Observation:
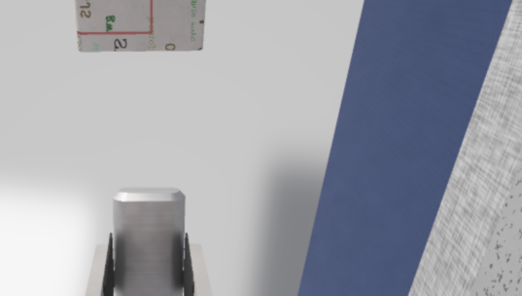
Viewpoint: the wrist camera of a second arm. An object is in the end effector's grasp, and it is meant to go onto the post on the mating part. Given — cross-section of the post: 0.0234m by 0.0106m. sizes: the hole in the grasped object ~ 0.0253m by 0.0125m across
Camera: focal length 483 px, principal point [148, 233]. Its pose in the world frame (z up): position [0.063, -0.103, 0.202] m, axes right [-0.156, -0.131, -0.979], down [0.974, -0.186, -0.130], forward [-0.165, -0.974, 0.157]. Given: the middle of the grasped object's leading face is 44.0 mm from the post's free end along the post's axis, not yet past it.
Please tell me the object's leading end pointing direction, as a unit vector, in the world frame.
[0.68, -0.73, -0.01]
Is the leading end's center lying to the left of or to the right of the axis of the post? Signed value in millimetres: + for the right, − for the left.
-3
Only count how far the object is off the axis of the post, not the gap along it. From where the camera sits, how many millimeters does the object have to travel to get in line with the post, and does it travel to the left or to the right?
3 mm, to the right
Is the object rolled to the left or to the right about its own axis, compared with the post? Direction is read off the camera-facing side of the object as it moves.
Right
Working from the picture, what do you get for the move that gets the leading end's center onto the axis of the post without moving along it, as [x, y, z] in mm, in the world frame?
[1.3, 2.5, -3.2]
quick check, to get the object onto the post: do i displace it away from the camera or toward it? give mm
toward the camera, 3 mm
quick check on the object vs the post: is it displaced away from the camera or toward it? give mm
away from the camera, 3 mm
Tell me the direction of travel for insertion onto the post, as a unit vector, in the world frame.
[0.85, -0.52, -0.06]
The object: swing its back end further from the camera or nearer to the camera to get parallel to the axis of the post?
Further
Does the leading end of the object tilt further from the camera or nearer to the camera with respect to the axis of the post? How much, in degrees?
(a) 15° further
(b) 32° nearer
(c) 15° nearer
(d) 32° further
a
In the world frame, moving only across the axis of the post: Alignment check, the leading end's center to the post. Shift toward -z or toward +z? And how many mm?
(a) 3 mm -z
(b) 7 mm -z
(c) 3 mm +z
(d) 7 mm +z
a
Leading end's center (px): [139, 40]
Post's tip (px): [148, 190]
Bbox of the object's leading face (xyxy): [76, 30, 203, 52]
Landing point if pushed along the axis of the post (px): [140, 187]
